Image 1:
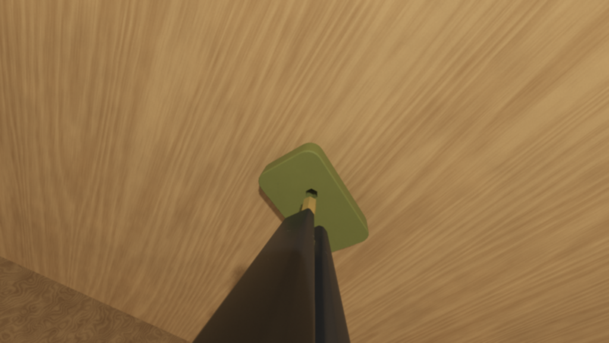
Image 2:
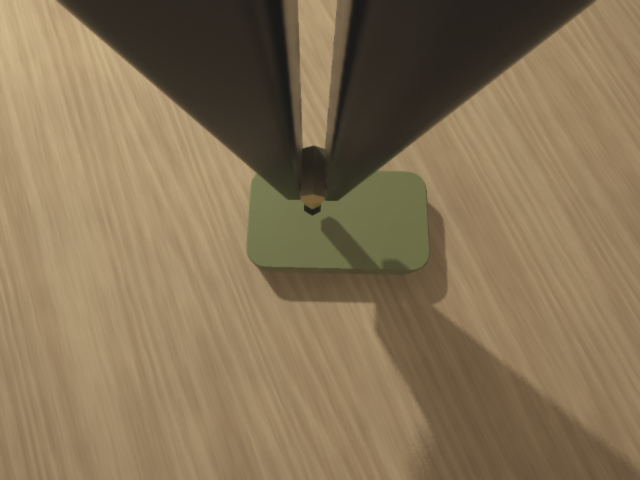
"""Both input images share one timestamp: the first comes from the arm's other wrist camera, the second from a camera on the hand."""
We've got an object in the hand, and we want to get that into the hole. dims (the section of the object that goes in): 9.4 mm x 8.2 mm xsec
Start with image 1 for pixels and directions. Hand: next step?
It's lined up and straight, so guide it straight in.
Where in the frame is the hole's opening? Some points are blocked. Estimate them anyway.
[311, 194]
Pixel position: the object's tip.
[310, 201]
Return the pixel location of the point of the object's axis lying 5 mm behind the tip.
[309, 205]
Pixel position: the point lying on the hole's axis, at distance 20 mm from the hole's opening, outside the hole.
[308, 211]
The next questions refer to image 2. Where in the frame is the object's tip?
[312, 200]
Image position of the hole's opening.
[312, 206]
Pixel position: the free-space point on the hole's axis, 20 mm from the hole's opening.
[312, 192]
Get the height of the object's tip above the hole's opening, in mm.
9.4 mm
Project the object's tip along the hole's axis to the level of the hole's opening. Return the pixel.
[312, 206]
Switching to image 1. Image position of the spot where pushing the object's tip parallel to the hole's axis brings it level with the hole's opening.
[311, 194]
